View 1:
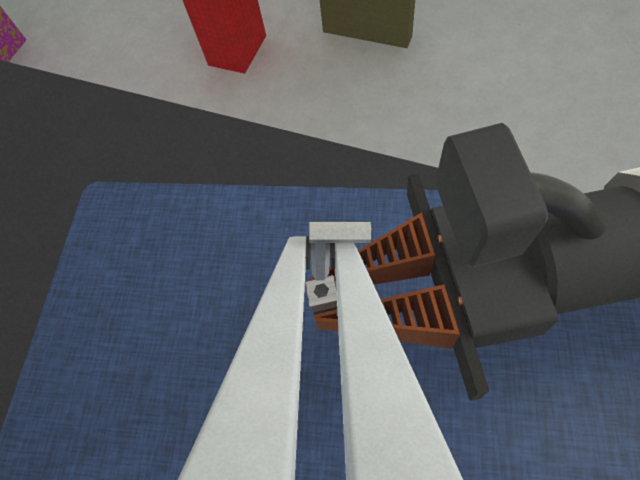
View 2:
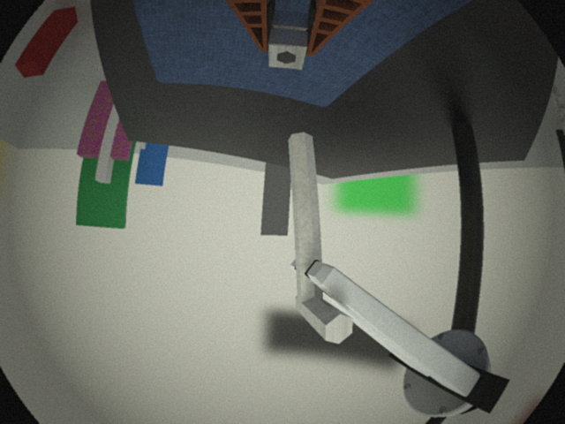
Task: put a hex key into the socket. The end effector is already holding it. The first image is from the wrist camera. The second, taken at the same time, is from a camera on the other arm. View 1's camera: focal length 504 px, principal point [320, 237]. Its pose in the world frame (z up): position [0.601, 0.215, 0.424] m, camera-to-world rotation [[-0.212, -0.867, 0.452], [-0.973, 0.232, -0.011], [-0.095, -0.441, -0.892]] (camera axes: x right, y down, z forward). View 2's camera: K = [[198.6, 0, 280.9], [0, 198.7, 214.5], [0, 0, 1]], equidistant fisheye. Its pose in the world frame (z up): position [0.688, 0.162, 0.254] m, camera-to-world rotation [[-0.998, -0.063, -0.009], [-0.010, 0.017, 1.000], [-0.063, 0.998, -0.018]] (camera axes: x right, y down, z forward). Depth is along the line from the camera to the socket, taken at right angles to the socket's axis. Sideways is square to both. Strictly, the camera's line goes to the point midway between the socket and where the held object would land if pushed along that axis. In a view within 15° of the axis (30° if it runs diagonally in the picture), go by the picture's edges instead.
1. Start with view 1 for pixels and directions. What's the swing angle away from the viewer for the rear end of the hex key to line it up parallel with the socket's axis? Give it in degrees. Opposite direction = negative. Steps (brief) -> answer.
Tip at [320, 273]
50 mm back along its center line: [320, 229]
If it were straight, that would be at [291, 217]
The difference has a component of 22.2 px toward the viewer
At about 2.63 px/mm, that's 22.2 / 2.63 = 8.4 mm
Its rear end leans asin(8.4 / 50) = 10° that way, so its tip points away from the viewer
Final answer: +10
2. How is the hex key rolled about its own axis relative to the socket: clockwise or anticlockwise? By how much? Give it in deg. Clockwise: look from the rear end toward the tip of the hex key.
11 deg clockwise
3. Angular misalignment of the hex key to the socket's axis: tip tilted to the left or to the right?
left
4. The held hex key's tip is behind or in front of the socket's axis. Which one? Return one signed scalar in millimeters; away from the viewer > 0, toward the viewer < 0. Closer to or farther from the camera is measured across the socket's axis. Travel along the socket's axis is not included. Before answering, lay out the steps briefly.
View 1: tip at [320, 273], socket at [321, 290]
View 2: tip at [300, 136], socket at [286, 57]
Let g be the gap along the axis, d the offset away from view 1's camera, and s the offset to the right in view 1
s ≈ 3.2 mm
In view 1 it looks 6.3 mm out along the axis: 0.39 g + 0.92 d - 0.02 s = 6.3
In view 2 it looks 22.1 mm out along the axis: 0.76 g + 0.18 d - 0.63 s = 22.1
Solving: g = 33.5 mm, d = -7.3 mm
Final answer: -7.3
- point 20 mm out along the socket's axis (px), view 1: [312, 275]
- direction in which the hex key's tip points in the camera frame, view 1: [0.00, 0.36, 0.93]
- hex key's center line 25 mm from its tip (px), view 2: [306, 224]
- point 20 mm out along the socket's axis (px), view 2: [281, 101]
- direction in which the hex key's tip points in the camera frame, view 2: [-0.05, -0.99, 0.09]
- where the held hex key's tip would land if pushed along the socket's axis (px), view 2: [305, 51]
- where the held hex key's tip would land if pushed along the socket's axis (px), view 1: [333, 299]
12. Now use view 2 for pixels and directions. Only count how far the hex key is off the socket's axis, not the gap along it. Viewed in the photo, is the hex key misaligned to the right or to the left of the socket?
Right
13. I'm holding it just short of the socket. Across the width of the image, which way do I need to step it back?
To the left.
